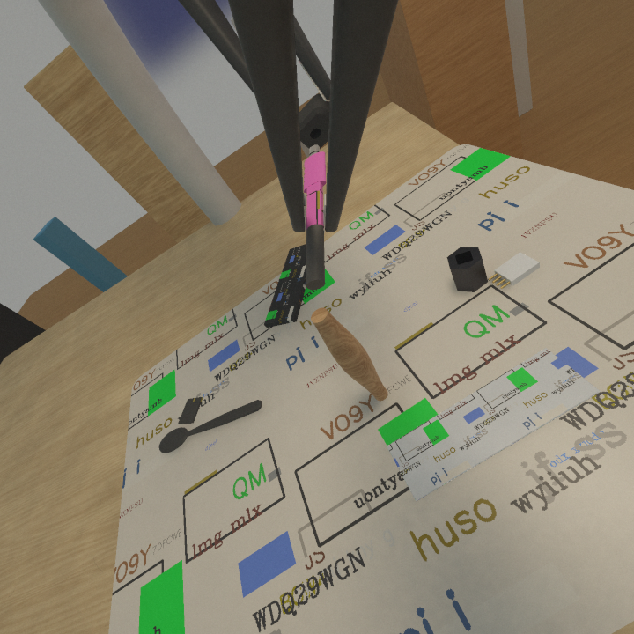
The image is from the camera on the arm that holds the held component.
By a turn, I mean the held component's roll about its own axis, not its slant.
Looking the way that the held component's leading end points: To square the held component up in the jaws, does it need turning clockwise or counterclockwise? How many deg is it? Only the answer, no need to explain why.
29° clockwise

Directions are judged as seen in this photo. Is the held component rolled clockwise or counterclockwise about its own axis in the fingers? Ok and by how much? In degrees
29° counterclockwise

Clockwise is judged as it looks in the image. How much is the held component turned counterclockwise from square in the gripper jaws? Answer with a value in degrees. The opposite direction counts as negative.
29
